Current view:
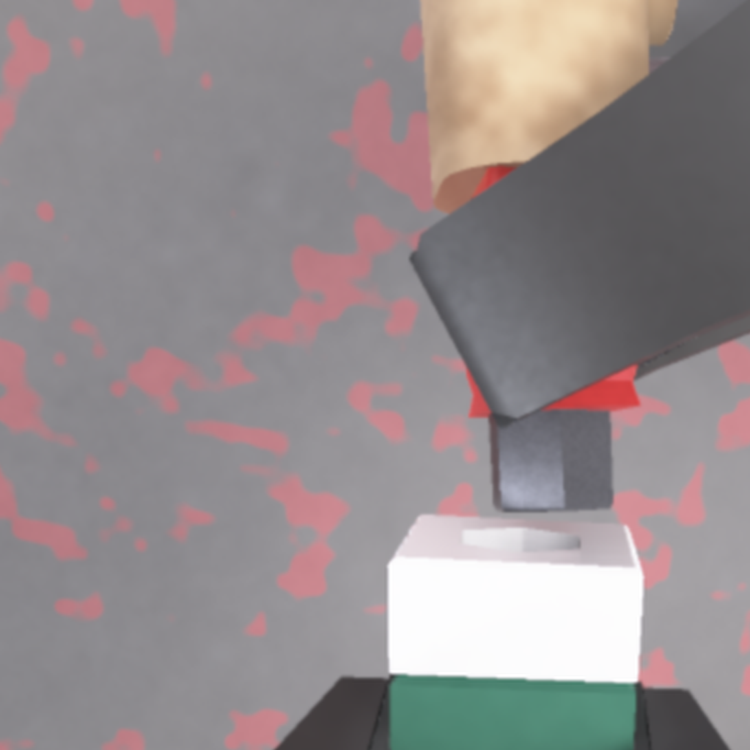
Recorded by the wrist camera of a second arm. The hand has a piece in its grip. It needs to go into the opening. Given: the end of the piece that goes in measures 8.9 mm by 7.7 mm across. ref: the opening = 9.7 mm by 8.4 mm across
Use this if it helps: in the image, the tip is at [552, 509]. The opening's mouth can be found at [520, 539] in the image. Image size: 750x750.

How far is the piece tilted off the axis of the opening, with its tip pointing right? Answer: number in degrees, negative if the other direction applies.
4
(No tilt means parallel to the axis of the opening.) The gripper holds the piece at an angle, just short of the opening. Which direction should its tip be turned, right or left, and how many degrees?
Left, 4 degrees
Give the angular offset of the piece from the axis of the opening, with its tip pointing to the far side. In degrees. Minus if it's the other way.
-7
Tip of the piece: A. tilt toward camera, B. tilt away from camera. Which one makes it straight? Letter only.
B
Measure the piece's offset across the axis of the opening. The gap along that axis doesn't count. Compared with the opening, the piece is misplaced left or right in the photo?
Right
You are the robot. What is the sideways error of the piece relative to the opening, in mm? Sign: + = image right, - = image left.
+2 mm
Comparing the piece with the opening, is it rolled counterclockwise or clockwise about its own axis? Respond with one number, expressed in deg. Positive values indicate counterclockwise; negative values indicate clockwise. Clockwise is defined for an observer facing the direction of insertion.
10
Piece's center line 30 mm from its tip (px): [532, 36]
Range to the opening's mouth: 9.2 cm
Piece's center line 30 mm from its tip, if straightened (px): [568, 22]
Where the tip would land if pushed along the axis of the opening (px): [551, 542]
